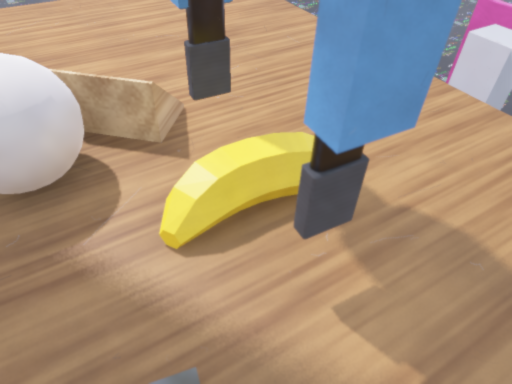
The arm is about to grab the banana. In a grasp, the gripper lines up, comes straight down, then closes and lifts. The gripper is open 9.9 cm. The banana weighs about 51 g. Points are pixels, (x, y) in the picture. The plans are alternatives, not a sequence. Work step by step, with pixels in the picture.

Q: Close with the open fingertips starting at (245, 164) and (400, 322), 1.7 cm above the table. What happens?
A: Way in: a finger hits the banana at (247, 139).
Answer: A finger hits the banana on the way in.

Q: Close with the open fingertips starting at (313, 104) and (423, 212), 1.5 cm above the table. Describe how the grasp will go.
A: Way in: clear.
Between the pads: nothing. They close 0.2 cm to the side of it.
Answer: The fingers miss it, and close on air.
